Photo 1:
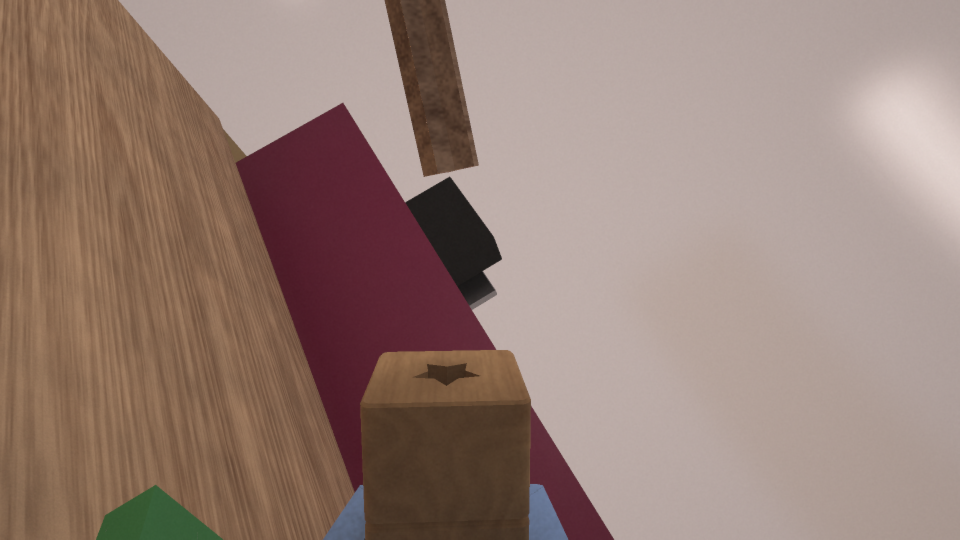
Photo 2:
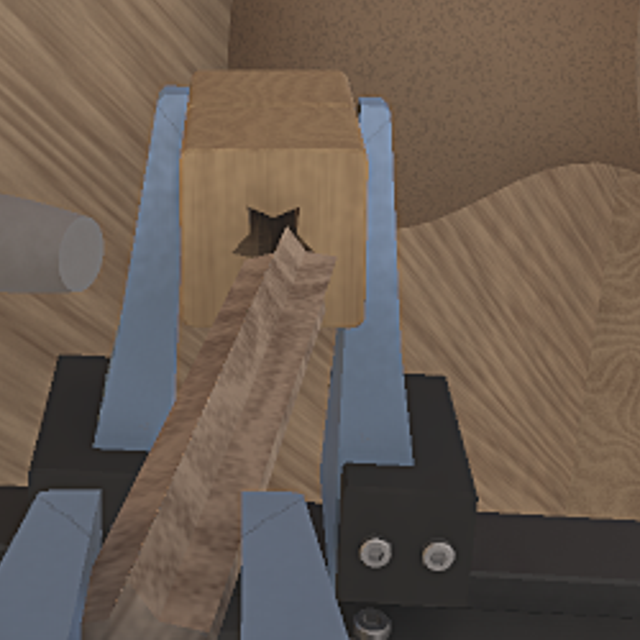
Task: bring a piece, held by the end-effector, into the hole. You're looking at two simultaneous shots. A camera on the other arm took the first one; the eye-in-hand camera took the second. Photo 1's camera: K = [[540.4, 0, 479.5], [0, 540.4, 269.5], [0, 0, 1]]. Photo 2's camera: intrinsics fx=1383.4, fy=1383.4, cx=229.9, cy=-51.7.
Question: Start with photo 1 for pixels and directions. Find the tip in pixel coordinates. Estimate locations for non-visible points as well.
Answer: (452, 170)
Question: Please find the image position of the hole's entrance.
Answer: (446, 372)
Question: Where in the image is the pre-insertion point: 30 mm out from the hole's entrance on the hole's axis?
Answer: (444, 156)
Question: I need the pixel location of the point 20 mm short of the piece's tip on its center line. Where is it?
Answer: (423, 32)
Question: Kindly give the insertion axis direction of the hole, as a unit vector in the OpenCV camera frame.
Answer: [0.00, 0.99, 0.15]
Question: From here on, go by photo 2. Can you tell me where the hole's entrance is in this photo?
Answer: (273, 240)
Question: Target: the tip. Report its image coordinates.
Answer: (292, 272)
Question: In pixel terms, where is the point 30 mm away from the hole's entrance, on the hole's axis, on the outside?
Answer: (279, 371)
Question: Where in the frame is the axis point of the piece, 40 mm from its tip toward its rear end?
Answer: (186, 533)
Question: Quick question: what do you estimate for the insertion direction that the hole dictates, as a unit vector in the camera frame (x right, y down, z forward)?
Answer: [0.01, -0.19, 0.98]
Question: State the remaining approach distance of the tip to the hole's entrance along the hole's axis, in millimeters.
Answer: 28.4 mm
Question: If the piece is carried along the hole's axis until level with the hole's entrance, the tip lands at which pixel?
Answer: (284, 165)
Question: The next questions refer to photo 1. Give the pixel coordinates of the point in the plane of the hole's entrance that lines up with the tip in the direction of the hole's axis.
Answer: (454, 353)
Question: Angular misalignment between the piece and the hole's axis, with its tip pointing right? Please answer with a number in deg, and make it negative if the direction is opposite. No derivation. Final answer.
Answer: 12
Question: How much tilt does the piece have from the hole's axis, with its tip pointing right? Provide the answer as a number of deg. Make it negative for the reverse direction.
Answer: 12
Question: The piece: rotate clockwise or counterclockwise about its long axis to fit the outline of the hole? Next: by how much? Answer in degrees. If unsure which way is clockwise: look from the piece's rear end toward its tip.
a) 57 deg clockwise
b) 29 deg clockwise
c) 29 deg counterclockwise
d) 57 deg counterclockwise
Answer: c
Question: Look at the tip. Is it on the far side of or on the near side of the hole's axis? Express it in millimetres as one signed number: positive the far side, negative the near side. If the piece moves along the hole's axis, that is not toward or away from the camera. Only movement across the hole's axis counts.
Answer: 9.0
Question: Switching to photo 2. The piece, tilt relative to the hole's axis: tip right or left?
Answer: Right
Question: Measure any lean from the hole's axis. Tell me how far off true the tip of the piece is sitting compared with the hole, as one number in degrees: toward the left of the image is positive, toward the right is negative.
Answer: -12°
